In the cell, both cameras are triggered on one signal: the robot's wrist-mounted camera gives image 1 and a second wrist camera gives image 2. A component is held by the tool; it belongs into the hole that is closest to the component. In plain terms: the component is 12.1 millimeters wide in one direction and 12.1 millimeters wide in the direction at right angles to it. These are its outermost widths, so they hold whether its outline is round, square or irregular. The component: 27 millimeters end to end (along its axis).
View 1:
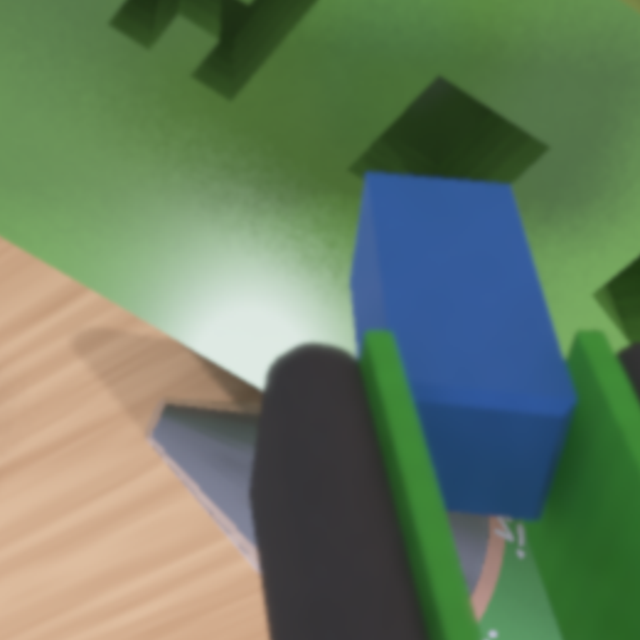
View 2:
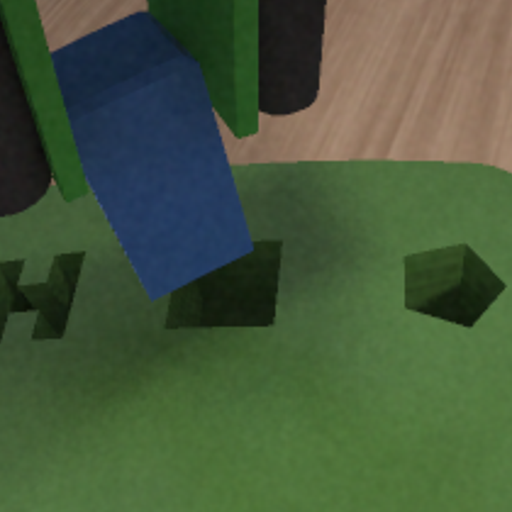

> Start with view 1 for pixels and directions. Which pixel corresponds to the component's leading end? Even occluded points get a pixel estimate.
(425, 228)
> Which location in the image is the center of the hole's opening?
(447, 159)
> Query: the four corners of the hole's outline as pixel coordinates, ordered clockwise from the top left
(438, 74), (551, 147), (454, 237), (346, 169)
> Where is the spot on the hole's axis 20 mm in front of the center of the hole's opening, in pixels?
(480, 296)
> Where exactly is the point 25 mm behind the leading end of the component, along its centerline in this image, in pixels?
(467, 442)
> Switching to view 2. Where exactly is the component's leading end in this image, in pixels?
(183, 245)
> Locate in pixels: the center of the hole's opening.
(224, 282)
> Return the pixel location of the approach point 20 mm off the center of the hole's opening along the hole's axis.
(184, 169)
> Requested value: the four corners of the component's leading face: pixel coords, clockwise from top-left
(126, 239), (207, 199), (245, 253), (158, 297)
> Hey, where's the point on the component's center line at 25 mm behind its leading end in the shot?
(110, 71)
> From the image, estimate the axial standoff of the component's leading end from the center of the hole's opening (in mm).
10.4 mm
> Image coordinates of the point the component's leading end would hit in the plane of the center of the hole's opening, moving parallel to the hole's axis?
(204, 298)
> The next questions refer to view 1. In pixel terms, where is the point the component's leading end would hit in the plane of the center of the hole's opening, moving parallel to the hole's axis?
(412, 163)
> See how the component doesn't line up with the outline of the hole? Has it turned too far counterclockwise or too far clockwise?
counterclockwise
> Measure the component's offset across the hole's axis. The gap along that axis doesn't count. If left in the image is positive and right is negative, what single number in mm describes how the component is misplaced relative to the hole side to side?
+3.2 mm
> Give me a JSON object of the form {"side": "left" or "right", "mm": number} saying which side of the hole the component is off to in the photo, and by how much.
{"side": "left", "mm": 3.2}
